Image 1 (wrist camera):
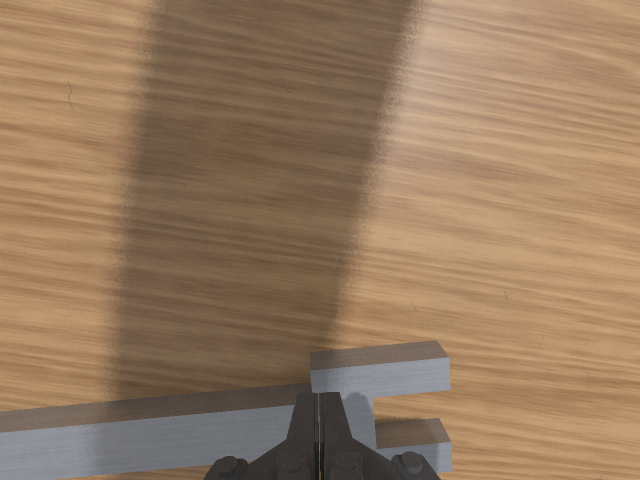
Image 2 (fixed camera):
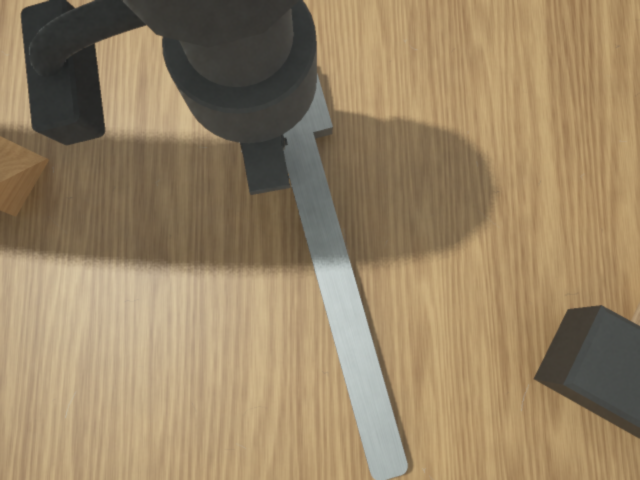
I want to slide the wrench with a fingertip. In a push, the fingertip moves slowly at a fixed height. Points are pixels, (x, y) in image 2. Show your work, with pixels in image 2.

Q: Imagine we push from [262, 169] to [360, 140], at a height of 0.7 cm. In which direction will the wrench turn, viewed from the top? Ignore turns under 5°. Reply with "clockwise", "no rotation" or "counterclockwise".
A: Center of mass: [325, 241]
Looking along the push, its line passes 6.0 cm left of the center of mass.
Pushing on the left turns it clockwise.
Answer: clockwise
